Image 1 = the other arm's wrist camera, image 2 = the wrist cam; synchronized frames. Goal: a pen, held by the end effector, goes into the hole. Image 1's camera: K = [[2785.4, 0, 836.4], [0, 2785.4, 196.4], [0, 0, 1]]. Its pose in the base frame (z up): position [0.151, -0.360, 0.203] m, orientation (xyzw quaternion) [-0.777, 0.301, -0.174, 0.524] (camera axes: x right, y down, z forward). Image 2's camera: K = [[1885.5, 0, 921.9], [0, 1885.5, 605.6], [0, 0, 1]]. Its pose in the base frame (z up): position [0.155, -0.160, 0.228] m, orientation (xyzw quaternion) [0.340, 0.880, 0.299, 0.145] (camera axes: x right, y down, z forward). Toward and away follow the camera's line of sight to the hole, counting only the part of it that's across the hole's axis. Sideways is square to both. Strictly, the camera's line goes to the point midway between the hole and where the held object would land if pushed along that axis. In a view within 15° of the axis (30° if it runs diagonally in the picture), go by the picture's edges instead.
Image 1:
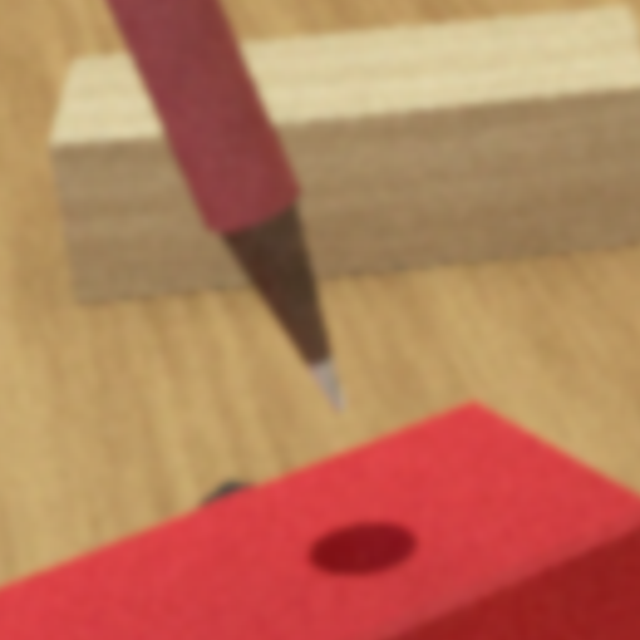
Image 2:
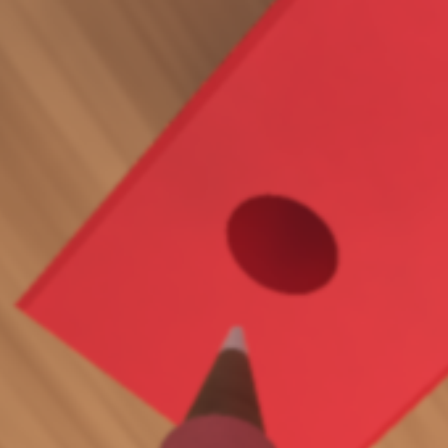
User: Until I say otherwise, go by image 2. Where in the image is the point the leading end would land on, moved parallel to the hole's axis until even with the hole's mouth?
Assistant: [289, 251]
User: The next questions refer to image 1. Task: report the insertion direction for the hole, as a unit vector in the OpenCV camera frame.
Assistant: [0.05, 0.92, 0.39]
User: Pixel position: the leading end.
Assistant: [340, 408]
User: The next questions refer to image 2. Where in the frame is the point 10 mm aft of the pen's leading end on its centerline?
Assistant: [229, 388]
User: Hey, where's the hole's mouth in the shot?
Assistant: [282, 245]
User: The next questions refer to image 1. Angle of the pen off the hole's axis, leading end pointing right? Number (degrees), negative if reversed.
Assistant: 15
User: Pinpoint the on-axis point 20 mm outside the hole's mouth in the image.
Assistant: [339, 365]
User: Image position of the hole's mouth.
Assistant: [362, 548]
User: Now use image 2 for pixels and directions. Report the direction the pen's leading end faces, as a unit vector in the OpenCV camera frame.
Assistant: [-0.21, -0.61, 0.76]
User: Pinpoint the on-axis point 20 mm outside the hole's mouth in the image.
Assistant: [210, 353]
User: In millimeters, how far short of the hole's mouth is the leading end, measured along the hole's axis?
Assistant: 15.1 mm
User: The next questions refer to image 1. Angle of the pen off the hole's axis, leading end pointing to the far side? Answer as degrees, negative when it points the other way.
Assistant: -4
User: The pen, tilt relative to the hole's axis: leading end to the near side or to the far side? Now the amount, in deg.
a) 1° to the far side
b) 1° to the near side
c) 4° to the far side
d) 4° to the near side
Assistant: d
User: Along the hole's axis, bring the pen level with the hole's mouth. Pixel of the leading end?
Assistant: [358, 545]
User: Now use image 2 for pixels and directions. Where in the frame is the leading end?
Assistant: [237, 330]
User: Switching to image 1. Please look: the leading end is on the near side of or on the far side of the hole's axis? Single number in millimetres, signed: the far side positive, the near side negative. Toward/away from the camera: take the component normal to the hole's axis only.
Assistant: 0.7
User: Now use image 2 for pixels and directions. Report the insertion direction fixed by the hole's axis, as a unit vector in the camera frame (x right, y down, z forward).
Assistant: [0.05, -0.62, 0.78]
